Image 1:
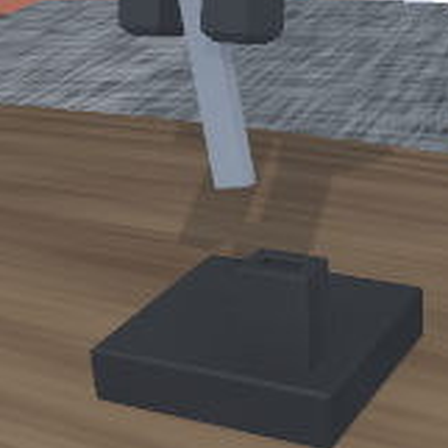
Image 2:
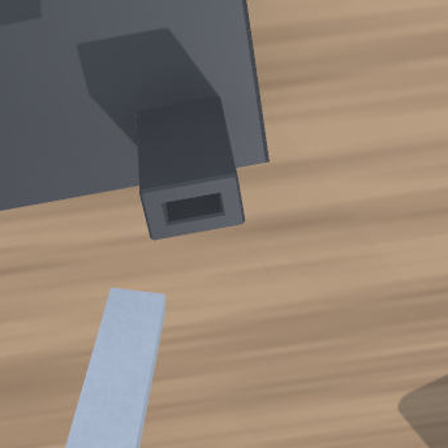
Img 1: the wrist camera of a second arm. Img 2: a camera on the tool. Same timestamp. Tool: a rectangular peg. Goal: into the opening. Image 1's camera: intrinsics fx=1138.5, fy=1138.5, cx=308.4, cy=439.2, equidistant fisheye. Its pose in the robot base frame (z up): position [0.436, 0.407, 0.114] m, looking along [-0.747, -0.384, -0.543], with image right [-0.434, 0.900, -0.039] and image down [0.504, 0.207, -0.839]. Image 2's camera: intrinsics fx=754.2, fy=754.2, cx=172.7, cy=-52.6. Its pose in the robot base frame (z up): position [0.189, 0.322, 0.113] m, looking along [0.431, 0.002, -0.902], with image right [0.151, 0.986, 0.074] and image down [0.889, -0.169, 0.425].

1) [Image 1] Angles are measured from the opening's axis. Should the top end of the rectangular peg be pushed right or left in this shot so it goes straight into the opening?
Right.
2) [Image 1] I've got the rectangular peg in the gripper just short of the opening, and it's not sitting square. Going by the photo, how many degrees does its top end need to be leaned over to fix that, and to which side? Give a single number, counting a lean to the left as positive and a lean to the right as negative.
-6.9°
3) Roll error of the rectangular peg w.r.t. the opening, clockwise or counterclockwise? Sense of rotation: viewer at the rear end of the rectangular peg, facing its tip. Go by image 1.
Clockwise
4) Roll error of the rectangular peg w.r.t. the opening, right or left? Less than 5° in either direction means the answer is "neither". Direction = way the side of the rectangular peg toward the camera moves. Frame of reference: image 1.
Left
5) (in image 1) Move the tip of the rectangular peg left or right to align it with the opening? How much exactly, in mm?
Right, 7.5 mm
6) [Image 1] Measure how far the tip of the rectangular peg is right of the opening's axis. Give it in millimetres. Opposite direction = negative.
-7.5
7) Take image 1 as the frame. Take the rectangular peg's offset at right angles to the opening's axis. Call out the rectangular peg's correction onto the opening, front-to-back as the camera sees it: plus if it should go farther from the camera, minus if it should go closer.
-4.2 mm
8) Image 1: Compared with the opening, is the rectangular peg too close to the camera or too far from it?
Too far
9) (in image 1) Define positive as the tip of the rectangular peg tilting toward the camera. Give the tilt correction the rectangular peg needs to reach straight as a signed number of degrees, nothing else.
-11.3
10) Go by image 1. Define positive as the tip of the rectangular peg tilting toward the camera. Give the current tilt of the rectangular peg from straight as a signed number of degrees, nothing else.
11.3
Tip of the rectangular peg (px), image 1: (235, 186)
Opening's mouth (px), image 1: (282, 262)
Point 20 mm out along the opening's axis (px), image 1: (276, 157)
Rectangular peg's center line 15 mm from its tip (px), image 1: (219, 104)
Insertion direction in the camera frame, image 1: [0.04, 0.84, 0.54]
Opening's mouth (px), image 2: (193, 209)
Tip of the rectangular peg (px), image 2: (138, 298)
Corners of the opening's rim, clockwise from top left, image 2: (163, 204), (218, 194), (222, 213), (168, 223)
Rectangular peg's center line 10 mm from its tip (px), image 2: (122, 364)
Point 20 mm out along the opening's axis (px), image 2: (209, 330)
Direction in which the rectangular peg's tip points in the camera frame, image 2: [0.14, -0.35, 0.93]
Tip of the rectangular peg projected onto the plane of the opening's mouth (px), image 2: (135, 219)
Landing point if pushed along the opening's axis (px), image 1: (240, 255)
